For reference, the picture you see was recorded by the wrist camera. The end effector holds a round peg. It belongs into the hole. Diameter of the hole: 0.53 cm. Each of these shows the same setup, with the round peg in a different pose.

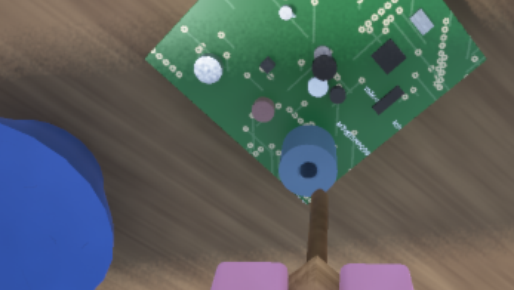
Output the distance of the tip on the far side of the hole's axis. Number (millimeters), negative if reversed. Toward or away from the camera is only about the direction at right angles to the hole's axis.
1

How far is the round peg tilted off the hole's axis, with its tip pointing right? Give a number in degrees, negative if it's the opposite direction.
1

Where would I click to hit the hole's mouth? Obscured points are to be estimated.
(308, 171)

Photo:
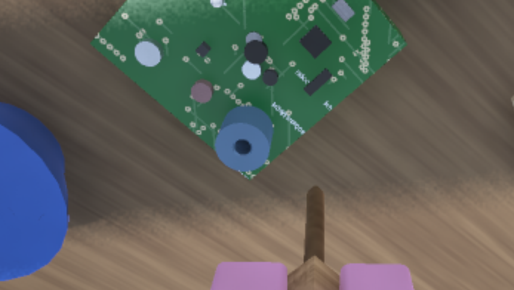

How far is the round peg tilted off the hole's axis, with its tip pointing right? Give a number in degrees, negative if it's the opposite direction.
0

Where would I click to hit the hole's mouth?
(242, 147)

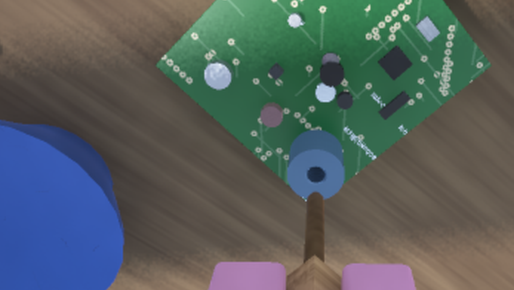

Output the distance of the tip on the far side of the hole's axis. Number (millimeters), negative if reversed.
0

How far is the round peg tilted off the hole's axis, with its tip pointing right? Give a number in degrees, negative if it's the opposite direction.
0

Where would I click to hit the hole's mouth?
(315, 175)

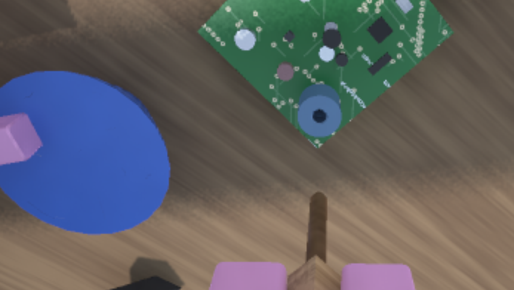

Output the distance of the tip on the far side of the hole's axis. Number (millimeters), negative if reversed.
-2

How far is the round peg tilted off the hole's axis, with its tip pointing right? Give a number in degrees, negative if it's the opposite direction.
1

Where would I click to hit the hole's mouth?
(319, 116)

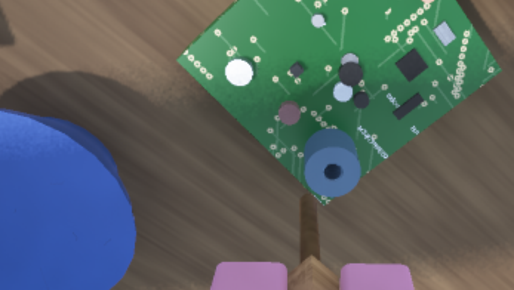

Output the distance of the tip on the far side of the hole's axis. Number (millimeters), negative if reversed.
-1

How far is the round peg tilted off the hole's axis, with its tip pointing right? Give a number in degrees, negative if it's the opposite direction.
0

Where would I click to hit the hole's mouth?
(332, 172)

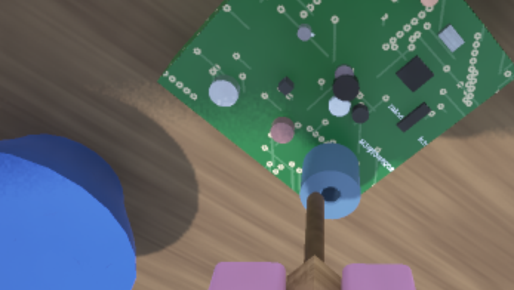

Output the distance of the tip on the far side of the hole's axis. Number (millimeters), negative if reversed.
-1

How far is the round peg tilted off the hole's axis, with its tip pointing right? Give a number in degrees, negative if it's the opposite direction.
-1

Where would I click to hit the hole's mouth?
(330, 195)

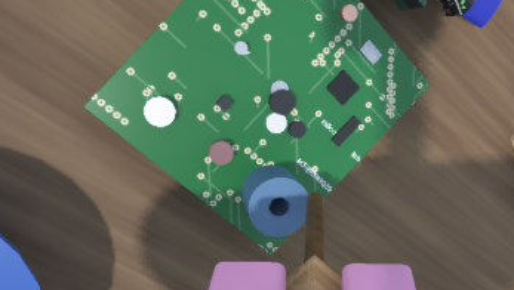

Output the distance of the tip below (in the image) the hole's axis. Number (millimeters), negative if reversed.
-3

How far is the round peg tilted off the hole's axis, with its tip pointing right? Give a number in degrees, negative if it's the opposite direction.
15

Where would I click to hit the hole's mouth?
(279, 207)

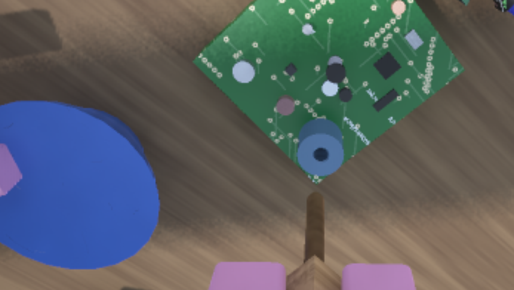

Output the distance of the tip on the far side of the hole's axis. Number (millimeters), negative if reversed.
-9

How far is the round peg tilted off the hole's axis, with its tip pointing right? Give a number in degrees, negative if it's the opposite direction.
0

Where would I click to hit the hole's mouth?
(320, 155)
